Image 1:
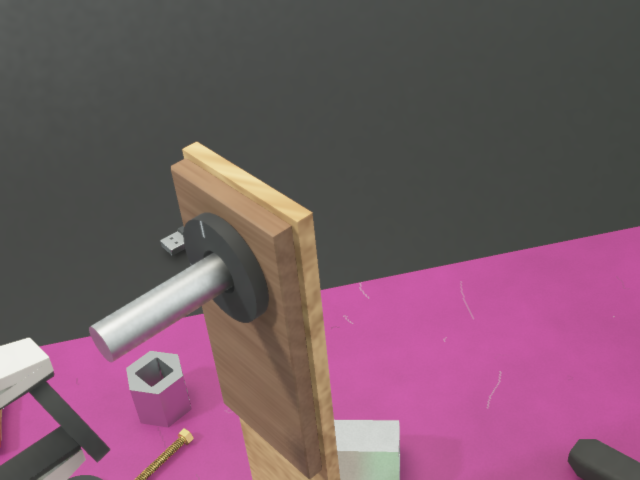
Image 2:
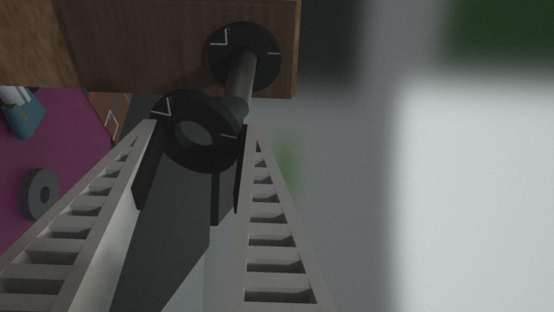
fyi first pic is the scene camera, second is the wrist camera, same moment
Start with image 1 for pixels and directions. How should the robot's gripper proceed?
Tilt the grasped washer's tail end 11 deg up in the image and 9 deg toward the camera, pivoting on its leading end. Shift the grasped washer 7.3 mm up in the image and 6.8 mm toward the camera. Then slide it straight on.
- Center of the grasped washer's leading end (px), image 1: (67, 403)
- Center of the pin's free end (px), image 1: (100, 344)
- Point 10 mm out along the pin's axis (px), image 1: (62, 368)
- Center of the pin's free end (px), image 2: (234, 108)
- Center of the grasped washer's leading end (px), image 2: (198, 129)
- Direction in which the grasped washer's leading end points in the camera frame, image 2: [0.27, -0.63, 0.72]
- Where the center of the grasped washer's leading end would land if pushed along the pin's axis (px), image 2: (205, 108)
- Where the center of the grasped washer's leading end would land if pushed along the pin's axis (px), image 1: (111, 374)
